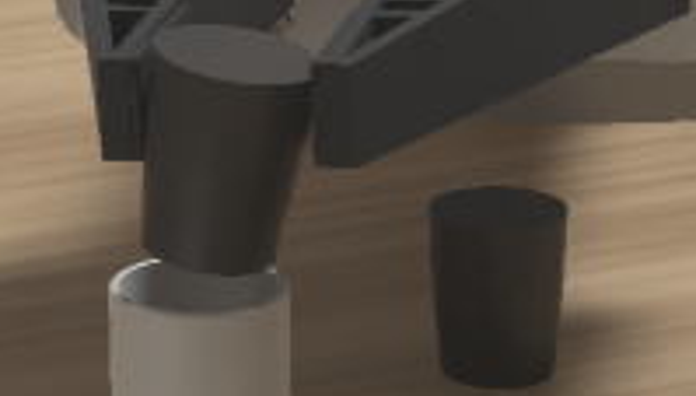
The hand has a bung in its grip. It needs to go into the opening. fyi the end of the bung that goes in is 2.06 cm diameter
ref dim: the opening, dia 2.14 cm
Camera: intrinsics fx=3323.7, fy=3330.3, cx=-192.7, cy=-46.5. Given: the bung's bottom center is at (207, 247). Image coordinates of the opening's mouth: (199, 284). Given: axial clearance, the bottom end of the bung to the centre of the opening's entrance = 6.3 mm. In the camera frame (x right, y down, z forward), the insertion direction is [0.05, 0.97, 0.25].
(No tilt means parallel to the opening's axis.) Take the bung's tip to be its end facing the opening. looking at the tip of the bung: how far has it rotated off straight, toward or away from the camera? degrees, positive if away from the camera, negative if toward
+3°
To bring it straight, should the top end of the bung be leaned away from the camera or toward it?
Lean it 3 degrees away from the camera.
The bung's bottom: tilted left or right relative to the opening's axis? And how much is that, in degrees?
left, 9°
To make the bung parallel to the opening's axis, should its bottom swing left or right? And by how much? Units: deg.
right, 9°
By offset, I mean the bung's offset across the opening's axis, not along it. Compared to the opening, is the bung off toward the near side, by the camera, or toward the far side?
Toward the near side, 3.4 mm.
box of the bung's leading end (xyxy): [140, 220, 275, 276]
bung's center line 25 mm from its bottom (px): (235, 70)
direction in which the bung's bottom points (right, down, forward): [-0.10, 0.94, 0.31]
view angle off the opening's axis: 70°
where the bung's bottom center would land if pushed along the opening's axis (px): (208, 293)
